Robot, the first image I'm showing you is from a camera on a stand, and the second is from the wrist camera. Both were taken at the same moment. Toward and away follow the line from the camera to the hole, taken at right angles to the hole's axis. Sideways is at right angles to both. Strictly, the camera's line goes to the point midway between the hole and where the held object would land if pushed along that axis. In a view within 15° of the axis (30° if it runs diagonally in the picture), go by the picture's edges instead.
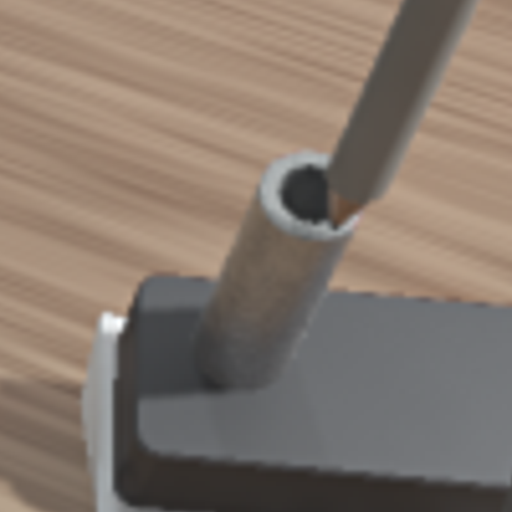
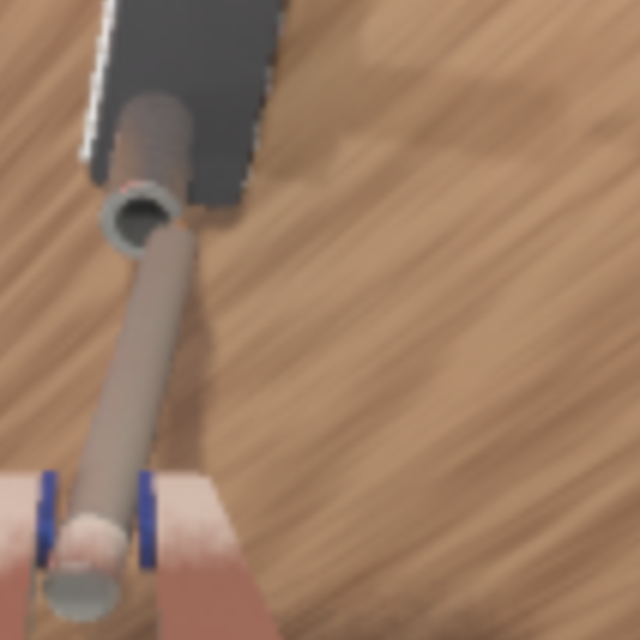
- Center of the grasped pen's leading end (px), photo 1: (333, 229)
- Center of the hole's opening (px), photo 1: (313, 194)
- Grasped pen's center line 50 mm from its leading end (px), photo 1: (429, 23)
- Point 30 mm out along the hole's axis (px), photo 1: (363, 85)
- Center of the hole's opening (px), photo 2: (142, 222)
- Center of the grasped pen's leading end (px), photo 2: (180, 219)
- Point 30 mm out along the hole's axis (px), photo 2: (132, 298)
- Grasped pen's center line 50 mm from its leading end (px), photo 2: (146, 344)
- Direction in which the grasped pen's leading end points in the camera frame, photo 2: [0.13, -0.51, 0.85]
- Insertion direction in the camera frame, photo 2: [0.06, -0.55, 0.84]
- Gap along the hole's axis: 1 mm
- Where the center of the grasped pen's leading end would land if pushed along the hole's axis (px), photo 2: (180, 216)
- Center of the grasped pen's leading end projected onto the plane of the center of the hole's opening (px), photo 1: (331, 234)
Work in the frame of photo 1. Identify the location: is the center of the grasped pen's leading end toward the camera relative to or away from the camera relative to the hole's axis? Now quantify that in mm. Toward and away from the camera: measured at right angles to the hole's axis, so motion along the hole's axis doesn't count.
Toward, 5 mm
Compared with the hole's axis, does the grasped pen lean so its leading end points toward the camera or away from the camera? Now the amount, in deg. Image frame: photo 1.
Toward, 4°
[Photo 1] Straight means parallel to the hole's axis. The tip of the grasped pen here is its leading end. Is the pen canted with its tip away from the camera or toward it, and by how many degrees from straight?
Tip toward the camera, 4°
